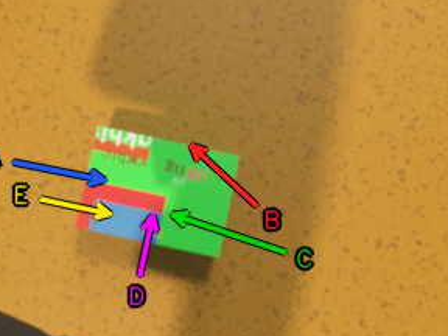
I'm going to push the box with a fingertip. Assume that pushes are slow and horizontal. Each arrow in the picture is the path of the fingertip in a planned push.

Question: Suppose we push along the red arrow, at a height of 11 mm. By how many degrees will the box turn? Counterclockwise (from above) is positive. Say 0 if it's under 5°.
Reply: 32
